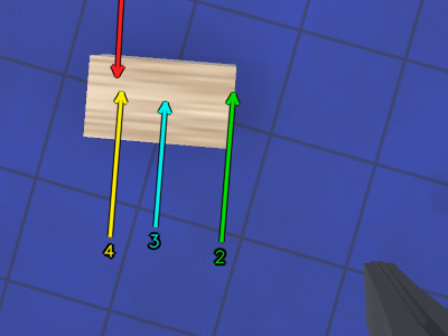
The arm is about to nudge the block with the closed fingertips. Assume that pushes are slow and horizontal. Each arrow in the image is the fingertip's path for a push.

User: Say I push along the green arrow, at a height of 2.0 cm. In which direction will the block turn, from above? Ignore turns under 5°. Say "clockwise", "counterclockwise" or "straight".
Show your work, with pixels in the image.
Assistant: The push goes from (221, 241) to (233, 94).
In the image, it goes mostly up.
The center of mass is at (164, 98).
The push's line passes right of the center of mass.
Pushing up, right of the center of mass, turns it counterclockwise.
Answer: counterclockwise
